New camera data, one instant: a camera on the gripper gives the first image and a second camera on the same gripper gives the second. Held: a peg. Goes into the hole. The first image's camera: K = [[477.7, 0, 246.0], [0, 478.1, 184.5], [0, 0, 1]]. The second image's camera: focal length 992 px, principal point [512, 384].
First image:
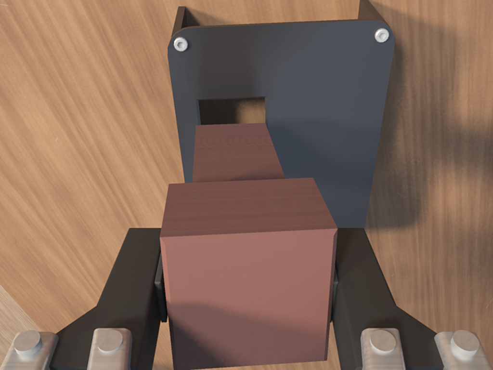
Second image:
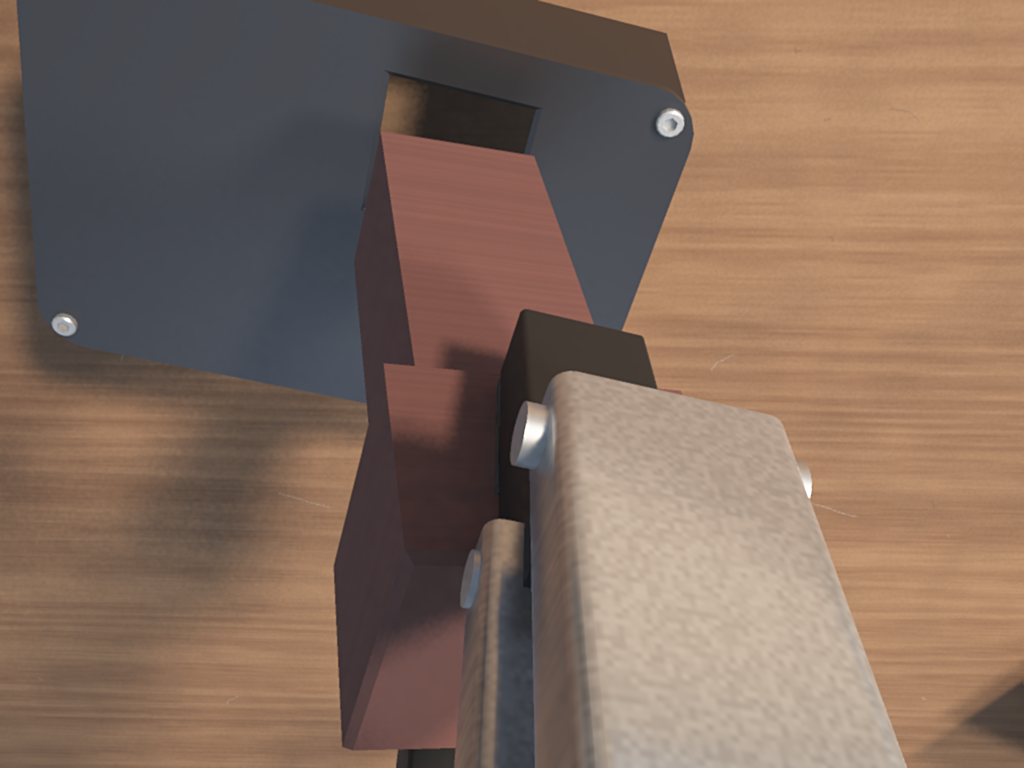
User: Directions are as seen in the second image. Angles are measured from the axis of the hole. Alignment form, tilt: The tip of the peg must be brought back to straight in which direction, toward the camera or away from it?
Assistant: The tip must be brought back 3° away from the camera.
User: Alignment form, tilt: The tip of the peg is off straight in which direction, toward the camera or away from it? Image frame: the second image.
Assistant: The tip is off straight by 3° toward the camera.
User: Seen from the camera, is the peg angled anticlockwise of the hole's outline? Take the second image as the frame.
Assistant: No
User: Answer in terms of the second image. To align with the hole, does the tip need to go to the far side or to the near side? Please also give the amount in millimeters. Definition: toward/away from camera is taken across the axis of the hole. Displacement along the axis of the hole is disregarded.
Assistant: far side, 1 mm
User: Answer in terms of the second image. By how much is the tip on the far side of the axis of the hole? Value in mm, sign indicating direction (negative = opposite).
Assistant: -1
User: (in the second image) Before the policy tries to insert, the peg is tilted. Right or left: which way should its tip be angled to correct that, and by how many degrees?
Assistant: Right, 12 degrees
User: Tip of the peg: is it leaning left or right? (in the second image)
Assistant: Left.
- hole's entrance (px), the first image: [233, 129]
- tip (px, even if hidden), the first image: [231, 155]
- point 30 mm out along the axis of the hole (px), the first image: [235, 171]
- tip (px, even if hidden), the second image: [441, 207]
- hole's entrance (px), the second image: [448, 161]
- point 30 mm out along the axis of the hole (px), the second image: [433, 244]
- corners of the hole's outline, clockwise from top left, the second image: [388, 76], [535, 112], [501, 238], [367, 207]
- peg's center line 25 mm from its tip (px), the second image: [460, 300]
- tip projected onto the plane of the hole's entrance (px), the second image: [450, 156]
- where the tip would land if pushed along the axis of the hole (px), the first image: [230, 128]
